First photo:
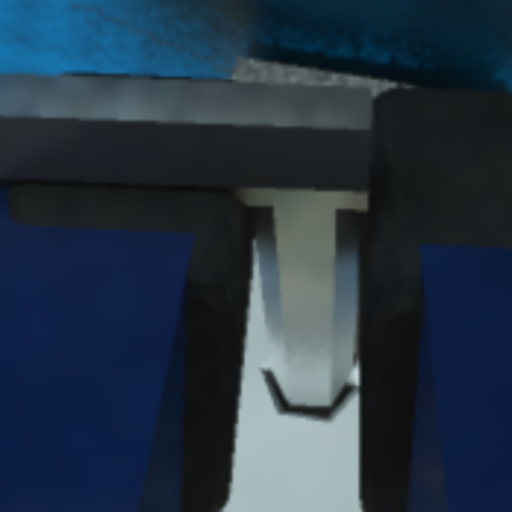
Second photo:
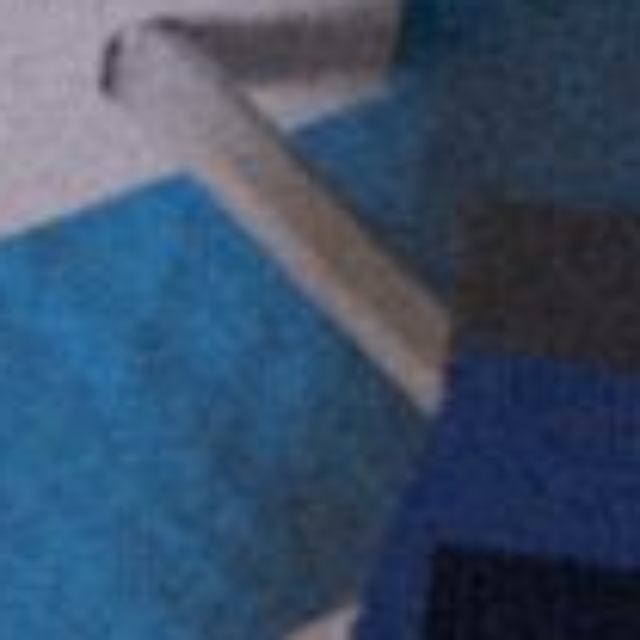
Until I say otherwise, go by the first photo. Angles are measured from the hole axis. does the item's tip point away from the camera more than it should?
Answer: yes

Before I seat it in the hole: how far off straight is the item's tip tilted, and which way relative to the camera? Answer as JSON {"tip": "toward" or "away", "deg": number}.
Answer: {"tip": "away", "deg": 12}

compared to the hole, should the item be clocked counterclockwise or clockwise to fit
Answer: clockwise
